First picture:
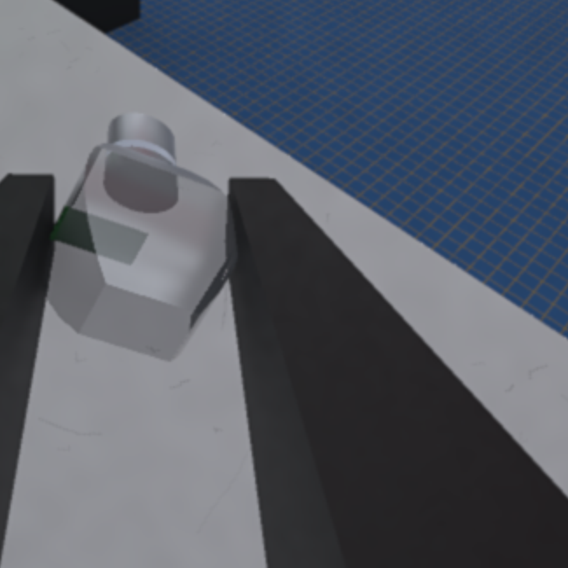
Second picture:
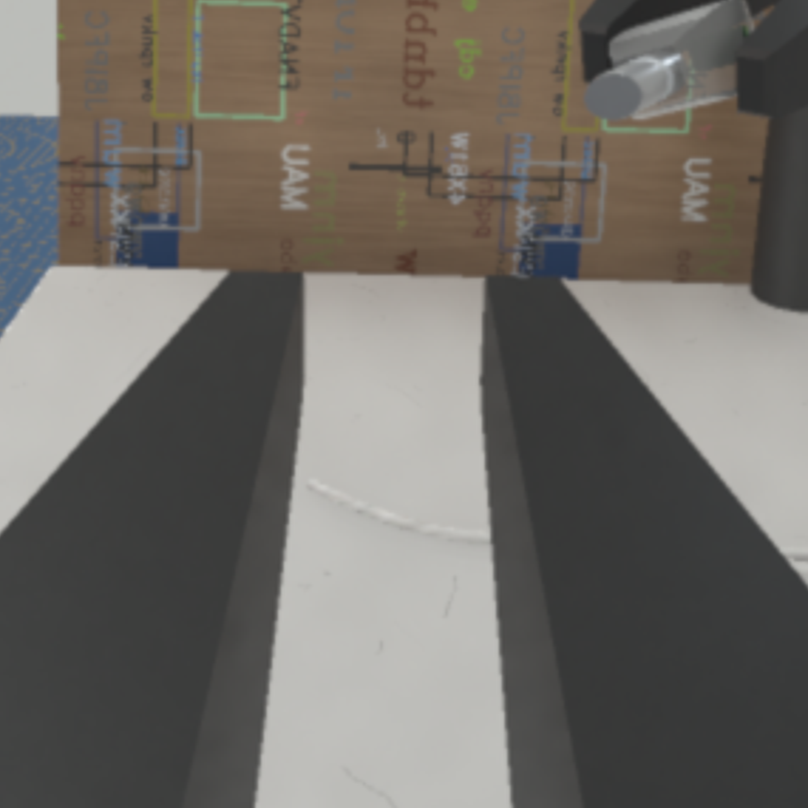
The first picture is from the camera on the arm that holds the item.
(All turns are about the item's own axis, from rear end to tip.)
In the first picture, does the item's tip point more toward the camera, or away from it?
Away
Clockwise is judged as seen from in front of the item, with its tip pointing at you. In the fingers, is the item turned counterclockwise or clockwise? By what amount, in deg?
Counterclockwise, 23 degrees
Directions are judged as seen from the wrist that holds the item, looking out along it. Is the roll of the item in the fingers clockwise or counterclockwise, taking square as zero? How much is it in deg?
Clockwise, 23 degrees
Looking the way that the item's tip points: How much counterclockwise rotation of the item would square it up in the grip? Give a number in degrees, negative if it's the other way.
23
